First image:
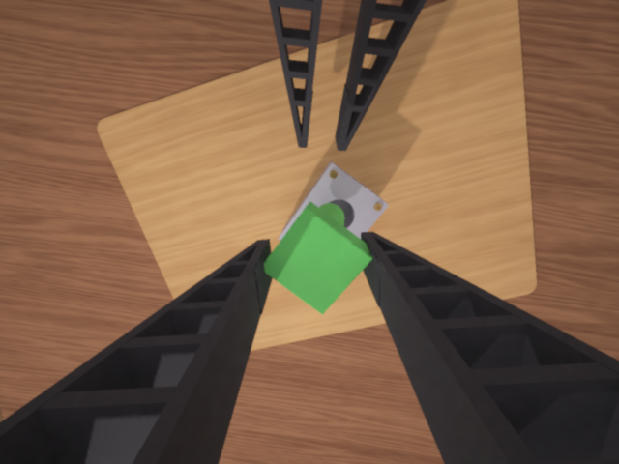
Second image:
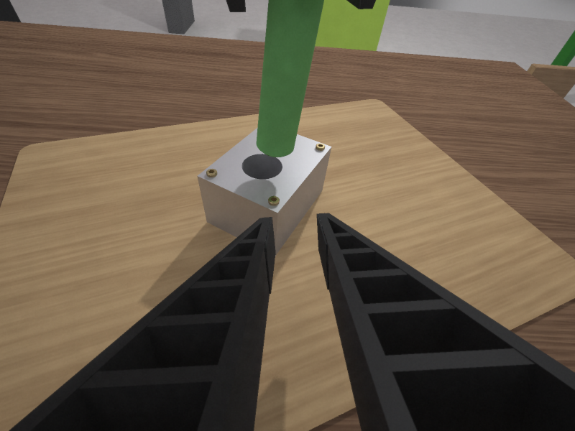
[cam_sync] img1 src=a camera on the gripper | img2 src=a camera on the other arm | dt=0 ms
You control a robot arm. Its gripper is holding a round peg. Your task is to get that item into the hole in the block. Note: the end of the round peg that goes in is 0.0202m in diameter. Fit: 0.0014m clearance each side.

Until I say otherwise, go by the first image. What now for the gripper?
Swing the round peg's tail end 5° right, pivoting on its tip. Shift the round peg 0.66 cm right and 0.13 cm down in the image. Then slide it straight in.
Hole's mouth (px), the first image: [338, 215]
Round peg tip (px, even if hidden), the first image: [329, 217]
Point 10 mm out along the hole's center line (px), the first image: [339, 218]
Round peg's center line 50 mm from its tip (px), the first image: [322, 237]
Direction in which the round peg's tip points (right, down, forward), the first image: [0.14, -0.27, 0.95]
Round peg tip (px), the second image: [274, 148]
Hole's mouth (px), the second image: [262, 165]
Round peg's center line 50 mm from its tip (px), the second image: [289, 46]
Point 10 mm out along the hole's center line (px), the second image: [262, 151]
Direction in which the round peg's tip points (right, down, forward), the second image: [-0.15, 0.66, 0.74]
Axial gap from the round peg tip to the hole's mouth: 1.30 cm
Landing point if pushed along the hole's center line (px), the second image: [274, 167]
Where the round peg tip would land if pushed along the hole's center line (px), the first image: [329, 213]
